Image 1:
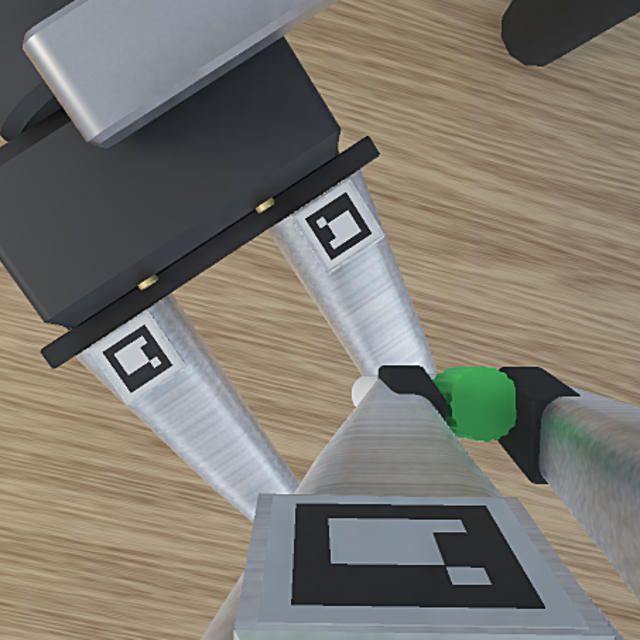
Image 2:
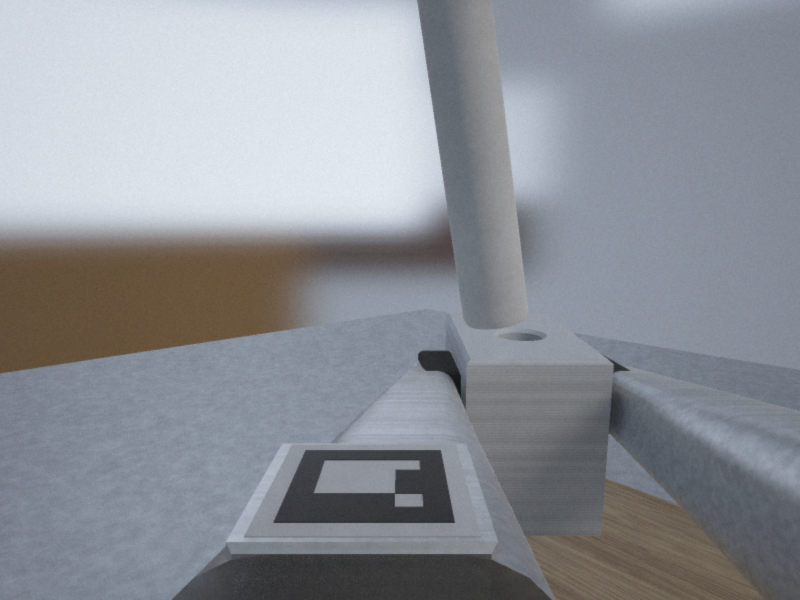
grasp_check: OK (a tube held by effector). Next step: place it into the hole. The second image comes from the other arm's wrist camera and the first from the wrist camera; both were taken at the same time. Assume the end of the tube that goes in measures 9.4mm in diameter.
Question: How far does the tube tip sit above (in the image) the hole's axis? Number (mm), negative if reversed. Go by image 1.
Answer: 42
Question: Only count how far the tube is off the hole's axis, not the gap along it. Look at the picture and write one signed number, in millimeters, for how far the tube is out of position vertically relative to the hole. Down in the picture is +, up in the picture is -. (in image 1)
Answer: -42 mm
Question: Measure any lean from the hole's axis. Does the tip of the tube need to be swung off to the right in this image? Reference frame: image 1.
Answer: Yes.
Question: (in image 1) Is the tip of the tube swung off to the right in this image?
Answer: No.
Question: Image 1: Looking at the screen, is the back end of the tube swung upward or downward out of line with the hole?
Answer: upward
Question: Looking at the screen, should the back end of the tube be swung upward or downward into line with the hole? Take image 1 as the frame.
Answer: downward
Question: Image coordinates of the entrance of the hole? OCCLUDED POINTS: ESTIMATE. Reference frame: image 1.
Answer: (405, 547)
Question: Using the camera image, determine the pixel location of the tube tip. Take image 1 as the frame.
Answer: (369, 393)
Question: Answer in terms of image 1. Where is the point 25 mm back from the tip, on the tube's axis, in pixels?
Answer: (403, 396)
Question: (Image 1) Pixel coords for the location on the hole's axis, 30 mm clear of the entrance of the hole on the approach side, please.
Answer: (435, 596)
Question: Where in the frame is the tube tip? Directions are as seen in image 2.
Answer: (496, 320)
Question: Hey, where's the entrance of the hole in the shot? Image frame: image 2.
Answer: (520, 334)
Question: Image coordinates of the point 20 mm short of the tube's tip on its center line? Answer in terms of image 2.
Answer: (477, 181)
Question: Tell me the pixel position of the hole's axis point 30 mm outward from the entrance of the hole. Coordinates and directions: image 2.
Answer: (525, 200)
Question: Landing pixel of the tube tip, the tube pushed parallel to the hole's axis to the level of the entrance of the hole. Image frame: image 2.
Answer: (493, 401)
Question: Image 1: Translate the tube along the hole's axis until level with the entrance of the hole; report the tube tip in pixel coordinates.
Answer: (360, 386)
